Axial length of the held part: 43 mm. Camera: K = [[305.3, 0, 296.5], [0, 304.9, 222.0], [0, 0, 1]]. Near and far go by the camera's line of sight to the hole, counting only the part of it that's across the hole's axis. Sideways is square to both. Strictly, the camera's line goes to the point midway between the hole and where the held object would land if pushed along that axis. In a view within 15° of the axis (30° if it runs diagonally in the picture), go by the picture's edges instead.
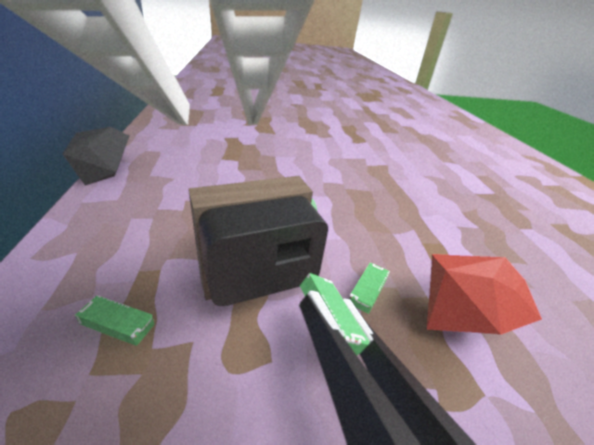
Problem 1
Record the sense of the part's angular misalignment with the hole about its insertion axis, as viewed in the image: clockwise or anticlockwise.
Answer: clockwise

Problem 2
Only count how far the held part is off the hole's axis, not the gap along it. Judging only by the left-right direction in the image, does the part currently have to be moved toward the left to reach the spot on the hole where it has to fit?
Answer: Yes

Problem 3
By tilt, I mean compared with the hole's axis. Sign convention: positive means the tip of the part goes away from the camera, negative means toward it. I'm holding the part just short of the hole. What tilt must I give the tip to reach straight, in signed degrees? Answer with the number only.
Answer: -7

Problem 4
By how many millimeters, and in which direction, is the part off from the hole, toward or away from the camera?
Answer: 7.4 mm away from the camera

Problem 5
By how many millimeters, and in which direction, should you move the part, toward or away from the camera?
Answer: 7.4 mm toward the camera

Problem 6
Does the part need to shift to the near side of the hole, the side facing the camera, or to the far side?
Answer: near
